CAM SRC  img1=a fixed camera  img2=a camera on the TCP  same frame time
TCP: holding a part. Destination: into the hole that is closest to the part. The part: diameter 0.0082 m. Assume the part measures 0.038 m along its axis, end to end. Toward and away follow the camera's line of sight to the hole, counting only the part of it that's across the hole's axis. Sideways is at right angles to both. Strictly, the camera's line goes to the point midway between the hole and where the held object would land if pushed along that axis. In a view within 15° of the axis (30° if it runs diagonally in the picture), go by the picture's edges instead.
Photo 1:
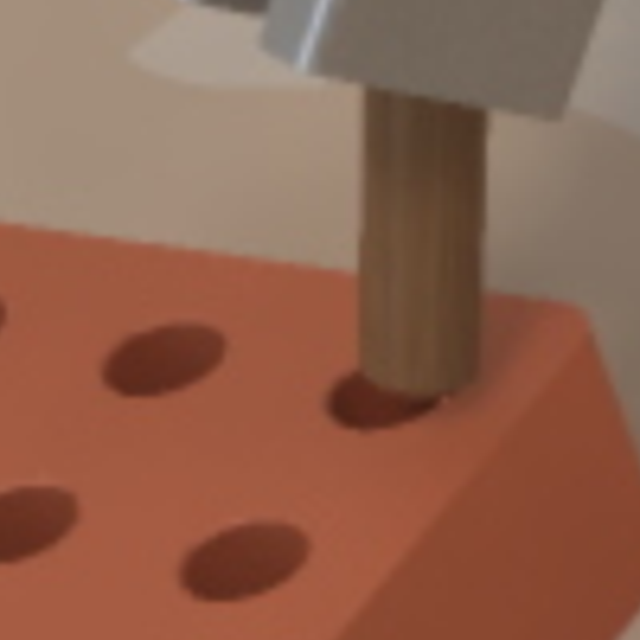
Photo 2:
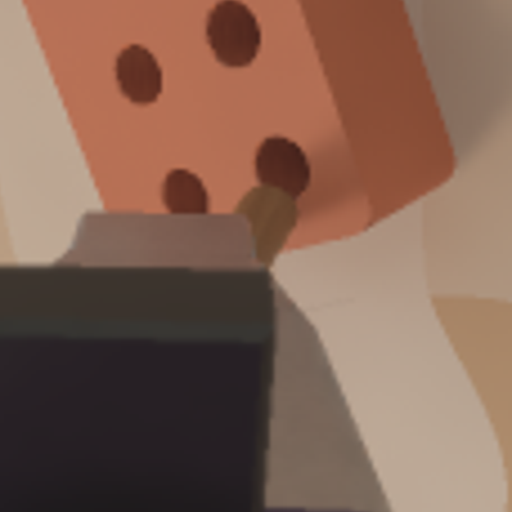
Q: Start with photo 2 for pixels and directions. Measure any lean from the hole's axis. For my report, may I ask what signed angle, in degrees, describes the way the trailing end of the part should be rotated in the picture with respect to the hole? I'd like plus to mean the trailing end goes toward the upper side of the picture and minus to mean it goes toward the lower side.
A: +14°

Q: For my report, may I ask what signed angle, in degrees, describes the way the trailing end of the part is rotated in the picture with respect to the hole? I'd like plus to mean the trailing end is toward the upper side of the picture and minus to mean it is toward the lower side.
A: -14°

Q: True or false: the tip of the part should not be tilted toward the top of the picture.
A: True

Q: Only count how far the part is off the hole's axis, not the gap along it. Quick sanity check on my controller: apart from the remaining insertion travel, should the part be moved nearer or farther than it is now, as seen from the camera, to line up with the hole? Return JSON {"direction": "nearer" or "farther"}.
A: {"direction": "nearer"}

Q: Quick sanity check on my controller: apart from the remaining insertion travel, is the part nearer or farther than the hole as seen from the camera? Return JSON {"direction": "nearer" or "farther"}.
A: {"direction": "farther"}

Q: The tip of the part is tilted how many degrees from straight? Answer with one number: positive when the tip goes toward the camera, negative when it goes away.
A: -15°

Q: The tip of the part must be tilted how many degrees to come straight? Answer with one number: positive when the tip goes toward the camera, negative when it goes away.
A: +15°

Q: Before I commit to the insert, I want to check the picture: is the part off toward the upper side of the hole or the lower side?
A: It's off toward the lower side in the picture.
